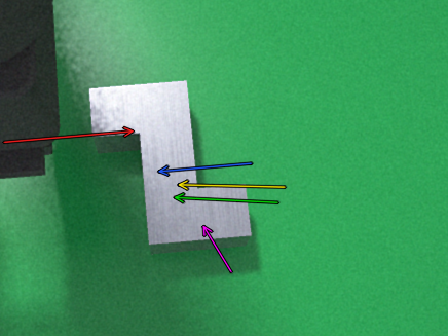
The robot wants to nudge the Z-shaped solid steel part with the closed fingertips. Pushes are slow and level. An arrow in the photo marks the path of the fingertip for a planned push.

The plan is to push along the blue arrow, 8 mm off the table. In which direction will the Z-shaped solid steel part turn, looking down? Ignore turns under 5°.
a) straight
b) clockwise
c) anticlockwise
a

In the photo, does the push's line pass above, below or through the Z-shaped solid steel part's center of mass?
Through it

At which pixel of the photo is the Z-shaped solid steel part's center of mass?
(168, 168)

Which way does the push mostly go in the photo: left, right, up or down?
left

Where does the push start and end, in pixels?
From (251, 163) to (159, 171)
